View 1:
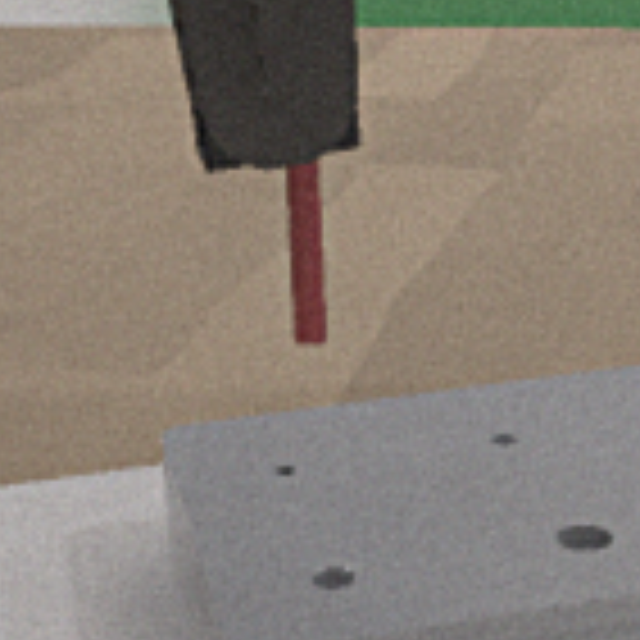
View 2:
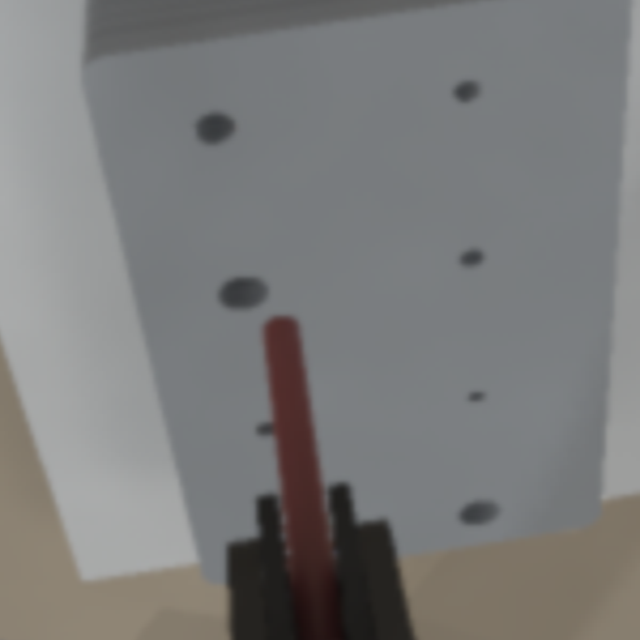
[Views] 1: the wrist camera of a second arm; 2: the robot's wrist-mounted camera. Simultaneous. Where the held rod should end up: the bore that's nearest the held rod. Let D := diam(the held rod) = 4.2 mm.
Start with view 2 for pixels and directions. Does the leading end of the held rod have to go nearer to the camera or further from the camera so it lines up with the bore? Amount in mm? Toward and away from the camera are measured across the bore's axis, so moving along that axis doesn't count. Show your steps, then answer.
View 2: tip at [280, 327], bore at [214, 129]
View 1: tip at [310, 340], bore at [332, 577]
Let g be the gap along the axis, d the offset away from view 2's camera, and s the offset to the right in view 2
s ≈ 5.2 mm
In view 2 it looks 20.9 mm out along the axis: 0.73 g + 0.68 d - 0.02 s = 20.9
In view 1 it looks -1.4 mm across the axis (right is positive): 0.99 d - 0.15 s = -1.4
Solving: g = 29.4 mm, d = -0.6 mm
Answer: 0.6 mm further
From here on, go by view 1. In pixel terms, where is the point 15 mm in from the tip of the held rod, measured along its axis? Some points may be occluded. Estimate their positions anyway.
[305, 222]
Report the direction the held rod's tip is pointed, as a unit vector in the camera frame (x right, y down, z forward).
[0.03, 0.98, 0.21]
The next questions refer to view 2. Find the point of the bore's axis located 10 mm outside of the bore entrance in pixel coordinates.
[220, 192]
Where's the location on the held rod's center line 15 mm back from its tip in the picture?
[299, 469]
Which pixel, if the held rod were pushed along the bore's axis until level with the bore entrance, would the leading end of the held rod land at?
[254, 120]
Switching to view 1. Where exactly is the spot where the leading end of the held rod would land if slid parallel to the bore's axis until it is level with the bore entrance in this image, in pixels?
[320, 559]
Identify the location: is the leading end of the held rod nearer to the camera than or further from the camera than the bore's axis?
Further
